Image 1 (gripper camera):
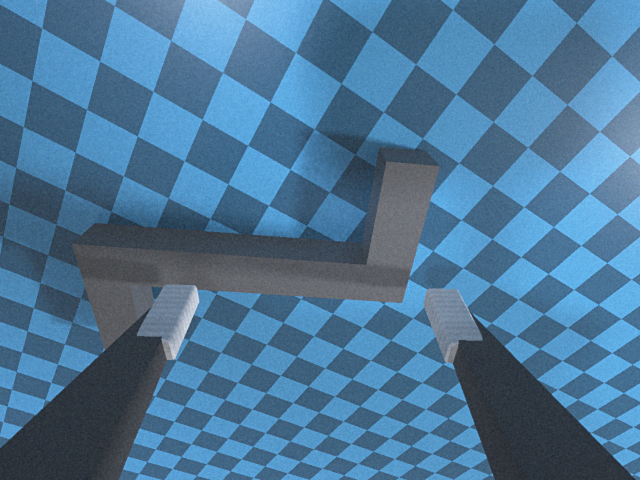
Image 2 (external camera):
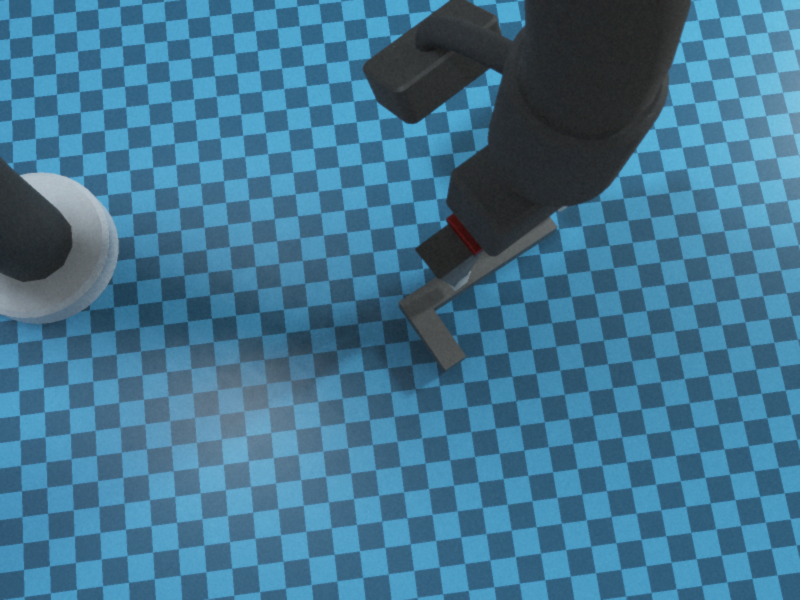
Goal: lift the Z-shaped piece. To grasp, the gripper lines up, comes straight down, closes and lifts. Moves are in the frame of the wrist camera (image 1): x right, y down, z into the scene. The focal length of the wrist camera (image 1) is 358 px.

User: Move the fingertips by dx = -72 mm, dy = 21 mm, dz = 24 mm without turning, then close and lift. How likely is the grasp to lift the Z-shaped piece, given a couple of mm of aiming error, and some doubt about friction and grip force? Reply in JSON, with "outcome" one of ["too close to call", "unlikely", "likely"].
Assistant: {"outcome": "likely"}
